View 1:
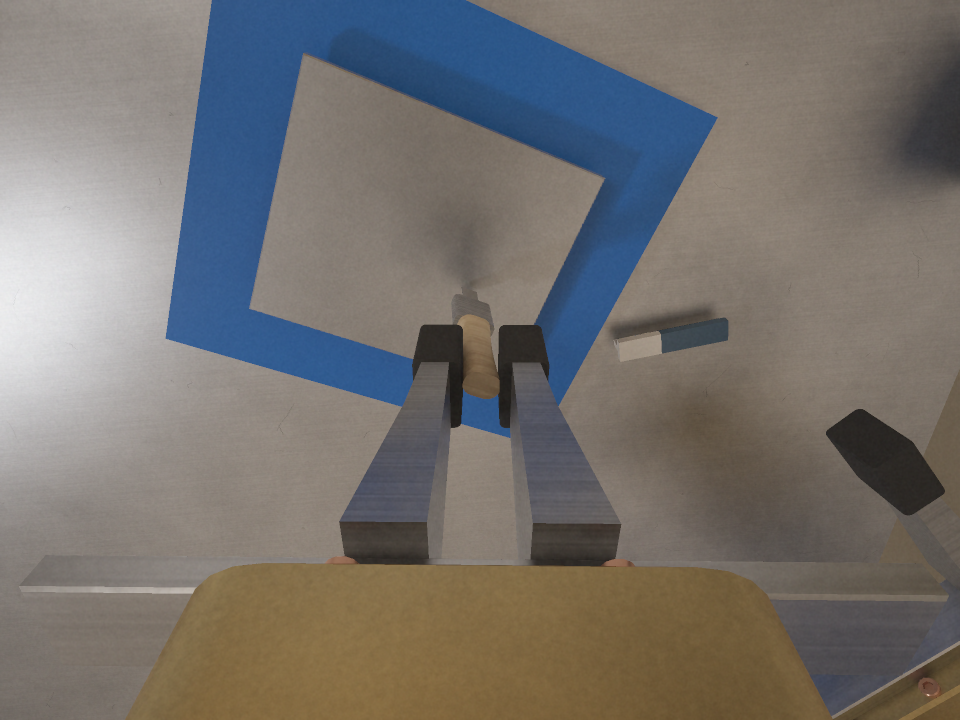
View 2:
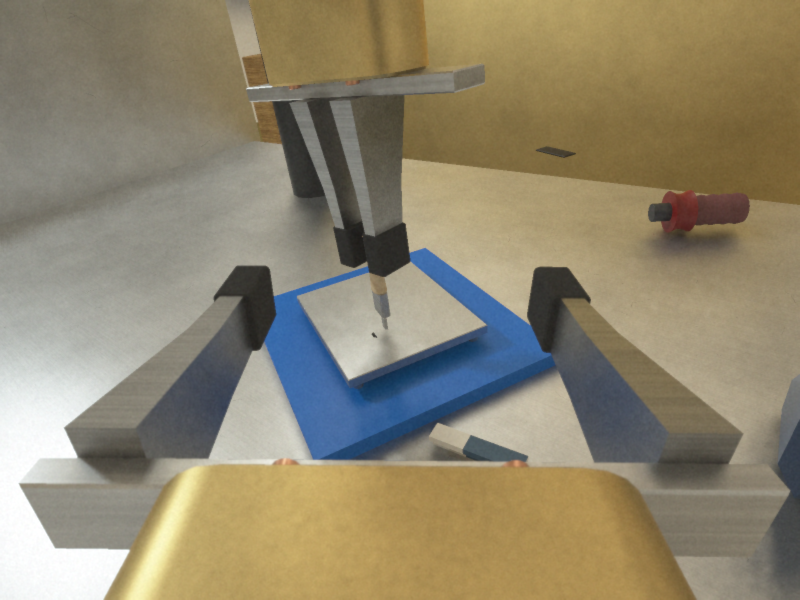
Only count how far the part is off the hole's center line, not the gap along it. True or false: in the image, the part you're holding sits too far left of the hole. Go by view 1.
False
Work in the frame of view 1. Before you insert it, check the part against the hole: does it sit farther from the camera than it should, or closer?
Closer
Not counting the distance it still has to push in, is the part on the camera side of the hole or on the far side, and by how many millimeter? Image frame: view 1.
On the camera side, 6 mm.
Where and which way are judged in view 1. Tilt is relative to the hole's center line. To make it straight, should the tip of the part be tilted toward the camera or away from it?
The tip should be tilted 2° away from the camera.
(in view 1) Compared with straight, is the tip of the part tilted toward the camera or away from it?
The tip is tilted 2° toward the camera.
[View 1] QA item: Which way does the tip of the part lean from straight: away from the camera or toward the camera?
The tip leans 2° toward the camera.
